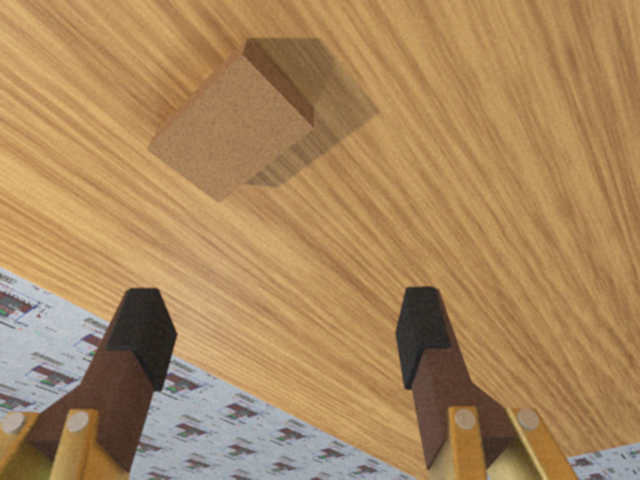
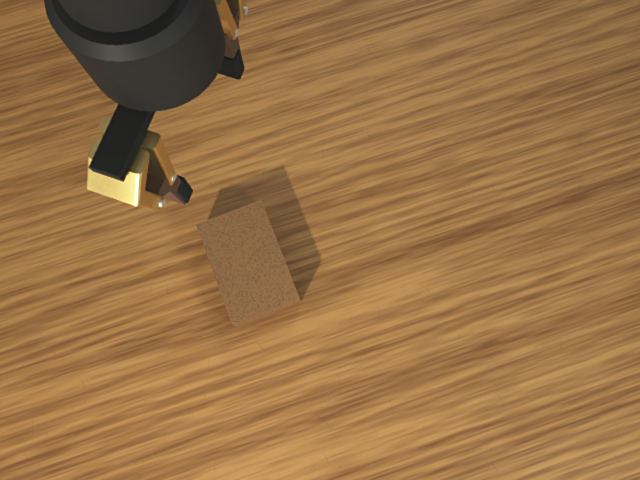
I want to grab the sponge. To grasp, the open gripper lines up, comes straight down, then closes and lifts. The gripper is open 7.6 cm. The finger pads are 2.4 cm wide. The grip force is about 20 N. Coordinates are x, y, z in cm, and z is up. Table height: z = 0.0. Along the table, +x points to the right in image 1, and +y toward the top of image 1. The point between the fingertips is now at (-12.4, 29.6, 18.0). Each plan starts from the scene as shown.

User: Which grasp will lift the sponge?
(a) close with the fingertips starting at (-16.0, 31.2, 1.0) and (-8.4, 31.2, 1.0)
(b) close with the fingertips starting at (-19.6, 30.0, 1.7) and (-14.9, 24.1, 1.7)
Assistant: (b)

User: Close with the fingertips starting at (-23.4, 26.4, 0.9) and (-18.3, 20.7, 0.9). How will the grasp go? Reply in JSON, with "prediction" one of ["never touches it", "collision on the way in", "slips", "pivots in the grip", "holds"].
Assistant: {"prediction": "holds"}

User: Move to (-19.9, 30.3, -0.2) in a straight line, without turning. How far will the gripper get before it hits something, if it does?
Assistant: About 16.8 cm

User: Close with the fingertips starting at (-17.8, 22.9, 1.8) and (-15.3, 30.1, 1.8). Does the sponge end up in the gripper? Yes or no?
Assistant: No

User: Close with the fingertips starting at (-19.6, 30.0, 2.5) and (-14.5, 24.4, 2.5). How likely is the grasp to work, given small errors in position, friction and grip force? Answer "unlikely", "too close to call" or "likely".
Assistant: too close to call

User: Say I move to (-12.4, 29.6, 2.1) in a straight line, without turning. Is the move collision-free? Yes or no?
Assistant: No
